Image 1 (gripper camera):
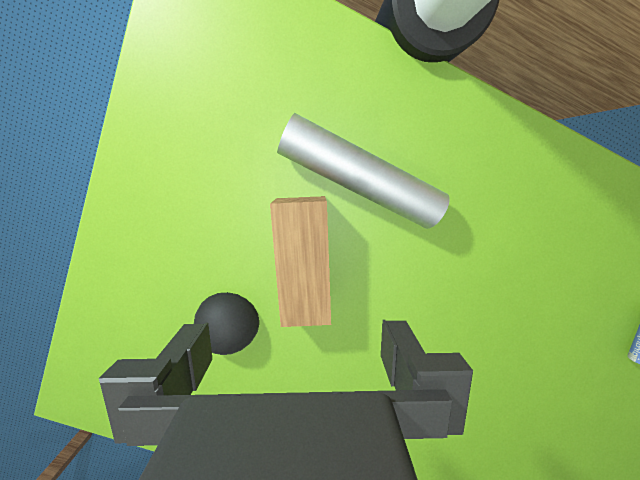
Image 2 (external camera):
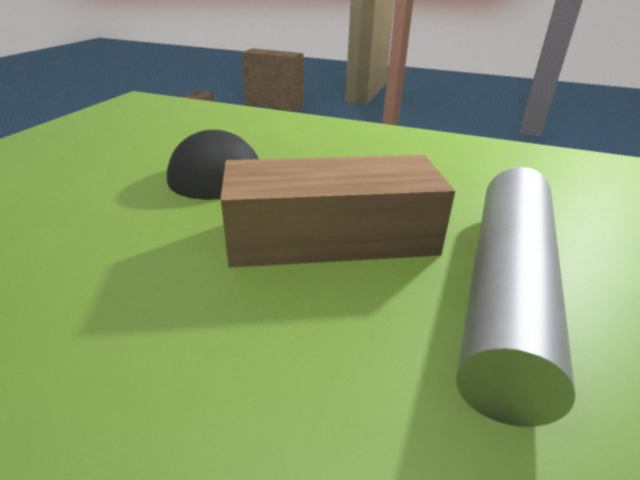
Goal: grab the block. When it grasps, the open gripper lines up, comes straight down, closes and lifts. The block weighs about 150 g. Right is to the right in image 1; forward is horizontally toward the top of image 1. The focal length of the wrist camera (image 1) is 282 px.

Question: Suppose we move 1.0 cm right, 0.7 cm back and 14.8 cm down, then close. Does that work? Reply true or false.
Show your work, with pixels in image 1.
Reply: Open fingertips: (272, 259) and (357, 258)
Their height above the table: 1.7 cm
Way in: clear.
The fingers overlap it by 2.5 cm from their tips.
Width at the pads: 4.9 cm
Once gripped, the pads press on it head-on.
Weight: about 150 g
Center of mass: (303, 260), 0.1 cm horizontally from the middle of where it's gripped
The pads can hold that.
Answer: true

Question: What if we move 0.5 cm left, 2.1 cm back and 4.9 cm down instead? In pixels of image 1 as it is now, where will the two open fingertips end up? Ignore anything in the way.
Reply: (231, 325) and (356, 323)

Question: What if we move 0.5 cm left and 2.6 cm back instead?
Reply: (206, 383) and (369, 380)

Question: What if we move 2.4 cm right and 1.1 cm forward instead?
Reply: (256, 321) and (429, 318)

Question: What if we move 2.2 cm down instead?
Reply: (224, 318) and (372, 315)
